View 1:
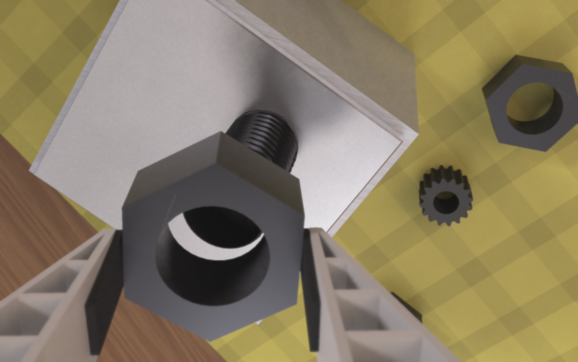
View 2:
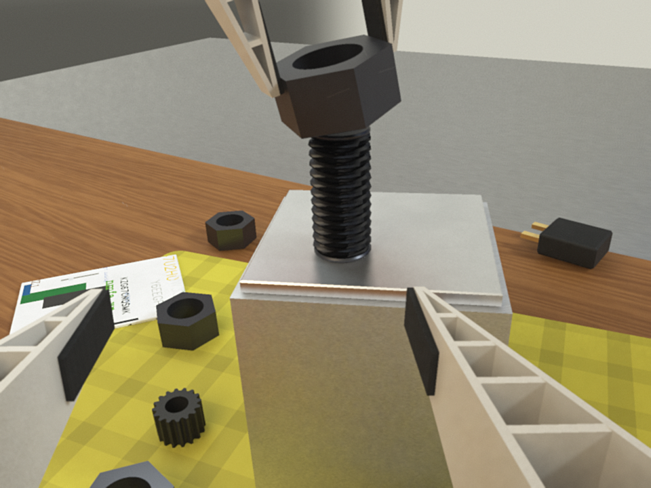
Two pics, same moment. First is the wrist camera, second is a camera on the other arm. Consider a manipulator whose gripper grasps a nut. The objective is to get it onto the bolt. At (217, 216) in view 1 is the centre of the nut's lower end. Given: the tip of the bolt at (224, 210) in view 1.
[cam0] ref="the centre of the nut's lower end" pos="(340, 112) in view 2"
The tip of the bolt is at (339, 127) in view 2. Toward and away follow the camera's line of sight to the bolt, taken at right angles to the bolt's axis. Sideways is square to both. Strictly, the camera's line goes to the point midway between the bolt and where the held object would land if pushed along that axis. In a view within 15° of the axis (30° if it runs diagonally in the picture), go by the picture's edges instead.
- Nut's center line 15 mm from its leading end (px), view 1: (214, 245)
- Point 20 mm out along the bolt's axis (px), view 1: (201, 248)
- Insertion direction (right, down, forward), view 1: [0.17, -0.38, 0.91]
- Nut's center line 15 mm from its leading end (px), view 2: (330, 71)
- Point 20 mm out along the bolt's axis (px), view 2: (337, 71)
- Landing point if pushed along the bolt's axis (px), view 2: (340, 127)
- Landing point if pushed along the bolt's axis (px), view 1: (223, 206)
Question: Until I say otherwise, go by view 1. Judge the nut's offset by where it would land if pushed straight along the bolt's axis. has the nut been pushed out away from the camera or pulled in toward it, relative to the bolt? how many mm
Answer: pulled in toward the camera, 1 mm
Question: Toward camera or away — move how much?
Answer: 1 mm away from the camera.
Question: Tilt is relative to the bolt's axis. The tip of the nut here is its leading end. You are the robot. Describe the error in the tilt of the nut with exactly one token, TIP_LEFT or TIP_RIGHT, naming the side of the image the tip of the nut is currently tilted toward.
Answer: TIP_LEFT
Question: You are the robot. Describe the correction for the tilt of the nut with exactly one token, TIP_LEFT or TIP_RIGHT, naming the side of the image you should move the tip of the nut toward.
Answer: TIP_RIGHT
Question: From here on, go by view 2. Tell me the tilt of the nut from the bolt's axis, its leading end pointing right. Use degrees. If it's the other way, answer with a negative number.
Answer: 11
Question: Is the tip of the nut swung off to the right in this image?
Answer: Yes.
